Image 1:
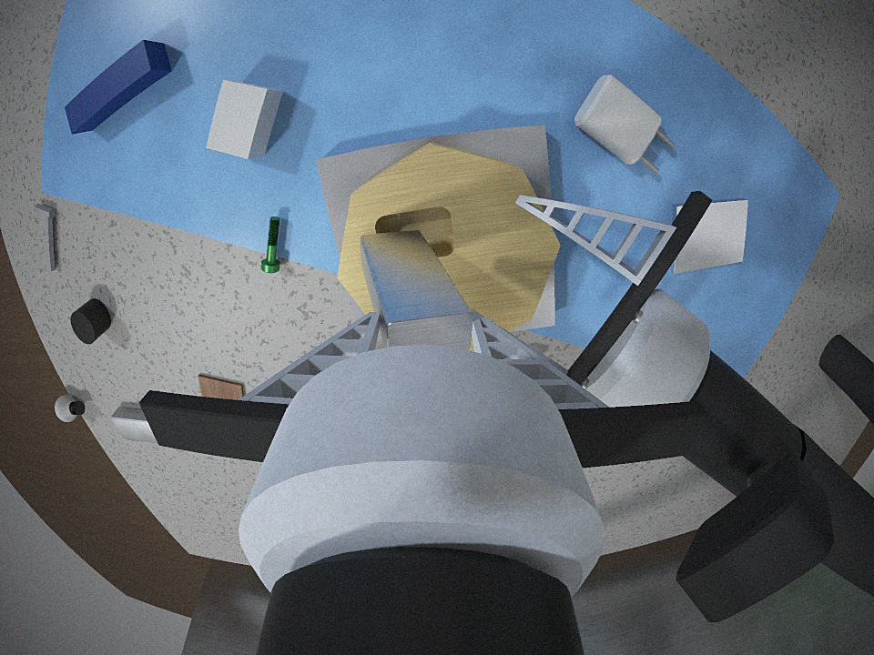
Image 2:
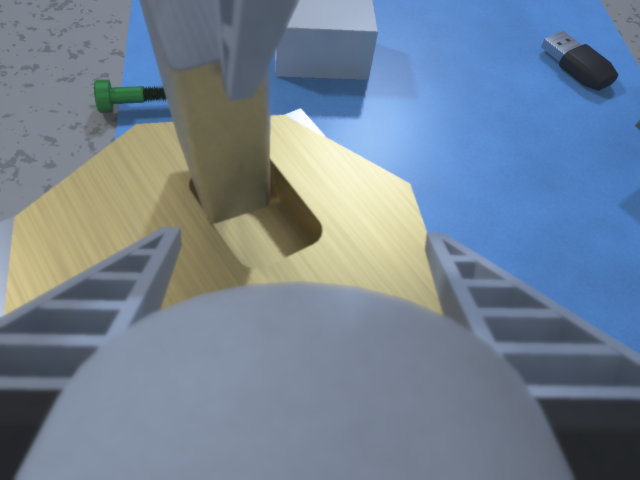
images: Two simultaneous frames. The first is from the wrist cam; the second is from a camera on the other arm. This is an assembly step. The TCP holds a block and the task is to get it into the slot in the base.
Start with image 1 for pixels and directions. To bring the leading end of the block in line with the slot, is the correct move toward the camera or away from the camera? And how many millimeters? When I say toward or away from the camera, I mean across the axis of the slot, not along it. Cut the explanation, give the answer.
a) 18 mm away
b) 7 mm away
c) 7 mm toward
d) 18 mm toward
c
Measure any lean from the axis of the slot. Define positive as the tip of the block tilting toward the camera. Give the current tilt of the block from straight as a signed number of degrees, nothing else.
4
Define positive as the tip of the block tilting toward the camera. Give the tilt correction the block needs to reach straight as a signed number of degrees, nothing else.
-4
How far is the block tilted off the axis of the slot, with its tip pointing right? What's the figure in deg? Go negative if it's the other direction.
-17
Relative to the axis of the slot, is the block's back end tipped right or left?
right
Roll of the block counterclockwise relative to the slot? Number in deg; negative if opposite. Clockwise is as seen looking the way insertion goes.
-10
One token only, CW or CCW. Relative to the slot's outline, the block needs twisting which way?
CCW
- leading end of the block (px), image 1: x=390, y=248
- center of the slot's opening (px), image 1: x=415, y=236
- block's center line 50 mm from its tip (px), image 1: x=417, y=308
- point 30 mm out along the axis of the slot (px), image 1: x=413, y=257
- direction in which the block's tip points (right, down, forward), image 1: [-0.28, -0.58, 0.77]
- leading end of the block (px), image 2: x=223, y=168
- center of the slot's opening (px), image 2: x=254, y=206
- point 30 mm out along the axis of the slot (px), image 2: x=256, y=120
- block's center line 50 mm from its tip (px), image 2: x=205, y=52
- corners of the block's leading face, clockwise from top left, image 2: x=175, y=131, x=236, y=113, x=271, y=205, x=209, y=226
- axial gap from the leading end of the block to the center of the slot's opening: 5 mm
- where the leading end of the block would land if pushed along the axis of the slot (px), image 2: x=223, y=180
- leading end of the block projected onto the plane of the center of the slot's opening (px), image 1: x=391, y=245
